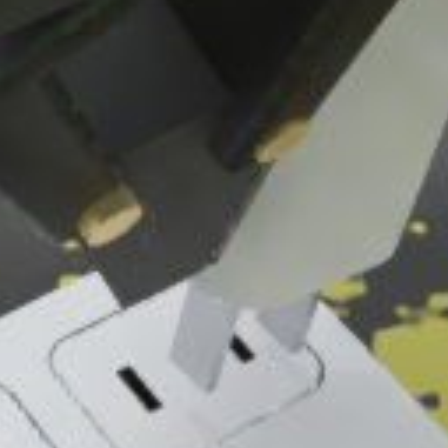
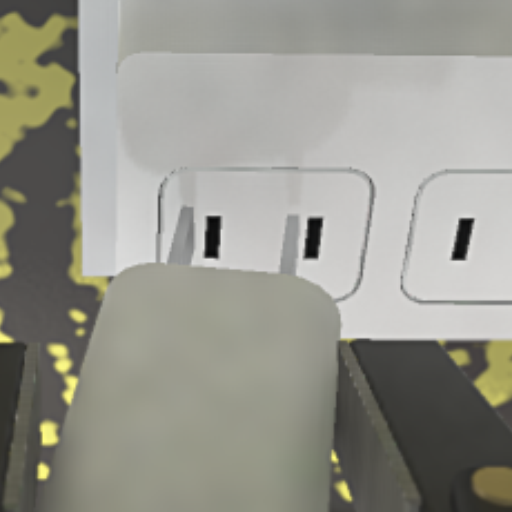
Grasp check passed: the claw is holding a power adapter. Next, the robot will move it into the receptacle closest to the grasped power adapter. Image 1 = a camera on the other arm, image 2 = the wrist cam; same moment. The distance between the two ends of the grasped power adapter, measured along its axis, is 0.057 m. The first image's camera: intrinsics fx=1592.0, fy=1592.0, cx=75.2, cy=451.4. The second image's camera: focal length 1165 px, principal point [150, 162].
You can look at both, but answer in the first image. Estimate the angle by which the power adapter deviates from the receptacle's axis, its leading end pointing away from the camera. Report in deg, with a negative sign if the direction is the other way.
-9

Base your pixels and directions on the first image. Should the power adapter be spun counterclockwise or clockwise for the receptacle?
Clockwise

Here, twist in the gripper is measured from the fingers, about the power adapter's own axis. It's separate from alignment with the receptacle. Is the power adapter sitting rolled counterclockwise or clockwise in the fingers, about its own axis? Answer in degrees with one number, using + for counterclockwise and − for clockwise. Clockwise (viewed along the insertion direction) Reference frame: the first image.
4

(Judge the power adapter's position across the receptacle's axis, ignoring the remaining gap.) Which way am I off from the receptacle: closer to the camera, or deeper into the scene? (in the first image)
Closer to the camera.

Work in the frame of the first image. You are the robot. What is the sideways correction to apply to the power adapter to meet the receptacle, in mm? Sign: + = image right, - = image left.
-5.2 mm

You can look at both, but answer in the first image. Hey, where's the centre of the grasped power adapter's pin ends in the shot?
[234, 356]

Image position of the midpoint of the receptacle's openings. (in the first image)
[186, 364]

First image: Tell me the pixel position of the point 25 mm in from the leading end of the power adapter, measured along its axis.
[292, 175]

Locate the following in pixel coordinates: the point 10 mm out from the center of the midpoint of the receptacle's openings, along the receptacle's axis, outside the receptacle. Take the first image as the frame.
[193, 307]

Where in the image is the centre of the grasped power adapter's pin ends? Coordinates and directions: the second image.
[240, 229]

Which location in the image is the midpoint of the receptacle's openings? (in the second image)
[263, 237]

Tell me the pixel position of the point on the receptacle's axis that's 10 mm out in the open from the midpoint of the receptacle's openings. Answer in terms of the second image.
[271, 288]

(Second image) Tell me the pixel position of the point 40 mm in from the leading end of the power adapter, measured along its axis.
[190, 492]

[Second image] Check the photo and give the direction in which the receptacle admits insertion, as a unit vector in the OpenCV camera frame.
[-0.02, -0.55, 0.83]

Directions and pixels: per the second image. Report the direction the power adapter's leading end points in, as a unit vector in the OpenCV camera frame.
[0.18, -0.57, 0.80]

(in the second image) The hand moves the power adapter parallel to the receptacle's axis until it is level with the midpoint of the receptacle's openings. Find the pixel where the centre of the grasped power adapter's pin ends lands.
[238, 212]

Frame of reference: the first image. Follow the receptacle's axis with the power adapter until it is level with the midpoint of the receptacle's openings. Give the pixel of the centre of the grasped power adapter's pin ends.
[231, 375]

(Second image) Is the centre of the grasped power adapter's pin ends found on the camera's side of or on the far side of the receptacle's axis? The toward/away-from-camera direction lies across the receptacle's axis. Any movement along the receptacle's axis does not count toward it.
Camera's side
